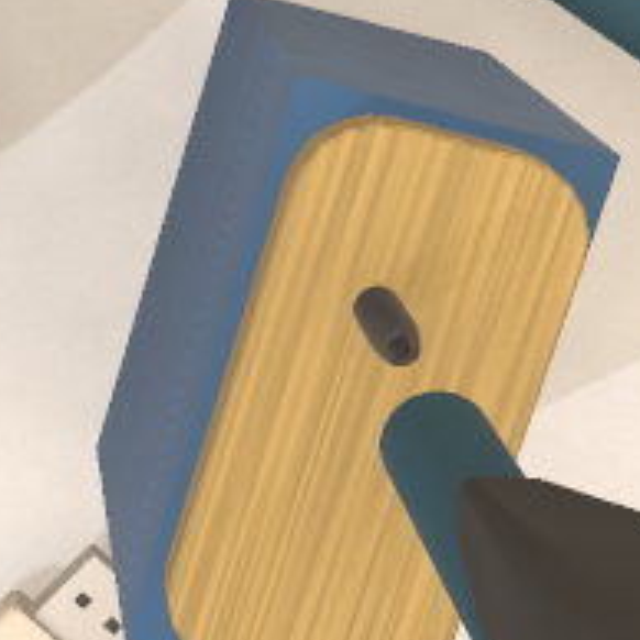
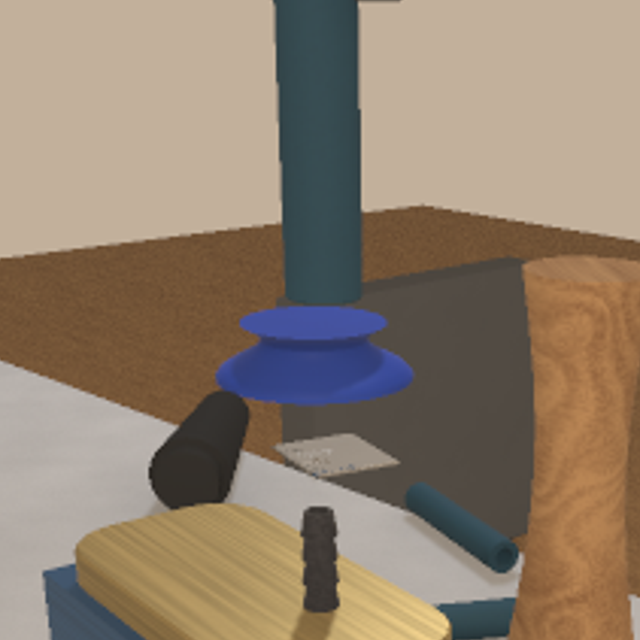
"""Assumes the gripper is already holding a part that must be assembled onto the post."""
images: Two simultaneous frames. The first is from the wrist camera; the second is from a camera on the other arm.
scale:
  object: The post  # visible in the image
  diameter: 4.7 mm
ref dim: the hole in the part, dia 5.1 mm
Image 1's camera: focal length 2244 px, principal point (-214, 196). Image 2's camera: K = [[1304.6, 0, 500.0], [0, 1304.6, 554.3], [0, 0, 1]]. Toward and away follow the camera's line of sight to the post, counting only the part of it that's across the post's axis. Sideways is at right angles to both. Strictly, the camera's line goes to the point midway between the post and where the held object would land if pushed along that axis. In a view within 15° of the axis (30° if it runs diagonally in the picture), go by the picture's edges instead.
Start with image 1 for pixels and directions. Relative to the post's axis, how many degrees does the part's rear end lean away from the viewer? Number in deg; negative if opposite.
0

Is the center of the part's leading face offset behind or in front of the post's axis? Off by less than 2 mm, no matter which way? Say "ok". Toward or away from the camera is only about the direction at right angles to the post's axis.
ok

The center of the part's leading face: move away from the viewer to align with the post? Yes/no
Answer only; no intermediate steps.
Yes

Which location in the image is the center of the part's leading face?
(435, 442)

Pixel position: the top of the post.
(401, 347)

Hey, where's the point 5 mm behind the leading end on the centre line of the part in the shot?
(447, 463)

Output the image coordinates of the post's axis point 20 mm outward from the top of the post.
(444, 418)

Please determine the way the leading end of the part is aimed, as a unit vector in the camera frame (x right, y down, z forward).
[0.08, -0.23, 0.97]

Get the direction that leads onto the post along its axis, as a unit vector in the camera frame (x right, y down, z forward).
[0.08, -0.23, 0.97]

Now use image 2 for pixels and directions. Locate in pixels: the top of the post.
(318, 511)

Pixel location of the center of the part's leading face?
(324, 297)

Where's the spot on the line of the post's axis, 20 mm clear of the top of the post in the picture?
(313, 353)

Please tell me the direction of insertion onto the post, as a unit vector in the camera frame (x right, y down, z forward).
[-0.03, 0.92, 0.39]

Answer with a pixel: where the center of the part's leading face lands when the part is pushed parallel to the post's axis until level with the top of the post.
(329, 507)

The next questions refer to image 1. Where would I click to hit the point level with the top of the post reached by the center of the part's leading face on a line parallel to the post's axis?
(380, 346)
